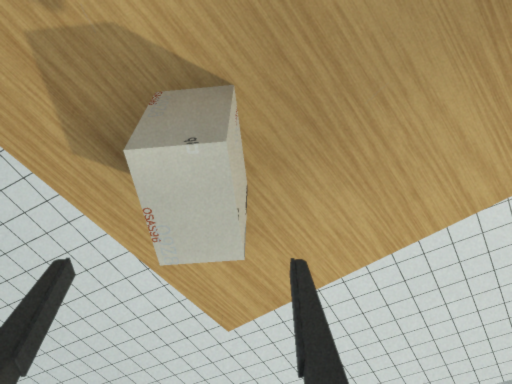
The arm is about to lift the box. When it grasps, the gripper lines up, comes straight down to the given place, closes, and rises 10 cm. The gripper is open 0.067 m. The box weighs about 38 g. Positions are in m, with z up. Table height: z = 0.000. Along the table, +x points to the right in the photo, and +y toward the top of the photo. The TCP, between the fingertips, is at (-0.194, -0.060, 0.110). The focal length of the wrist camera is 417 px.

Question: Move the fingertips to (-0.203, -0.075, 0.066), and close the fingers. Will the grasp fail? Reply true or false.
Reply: true

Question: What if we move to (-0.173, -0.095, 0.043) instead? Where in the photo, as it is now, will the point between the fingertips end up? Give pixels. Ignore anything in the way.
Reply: (252, 220)
